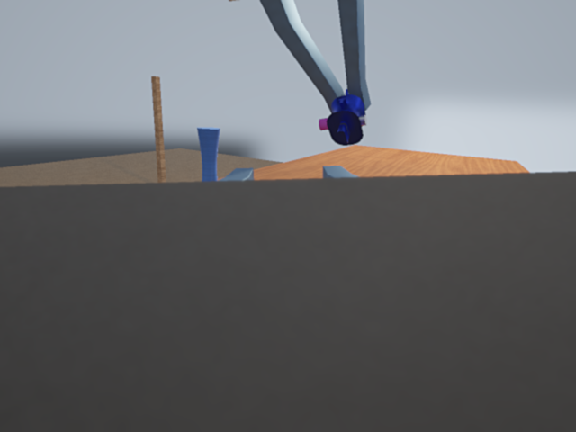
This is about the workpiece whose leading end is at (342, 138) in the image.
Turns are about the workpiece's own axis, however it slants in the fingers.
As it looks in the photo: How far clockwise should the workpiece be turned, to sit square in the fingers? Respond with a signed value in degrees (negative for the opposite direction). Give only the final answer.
-11
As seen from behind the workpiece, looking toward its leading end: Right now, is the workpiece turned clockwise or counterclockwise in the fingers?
counterclockwise
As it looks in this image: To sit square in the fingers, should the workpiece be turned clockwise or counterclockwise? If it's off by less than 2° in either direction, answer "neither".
counterclockwise
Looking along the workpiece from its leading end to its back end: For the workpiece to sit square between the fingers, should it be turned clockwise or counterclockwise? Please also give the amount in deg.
counterclockwise, 11°
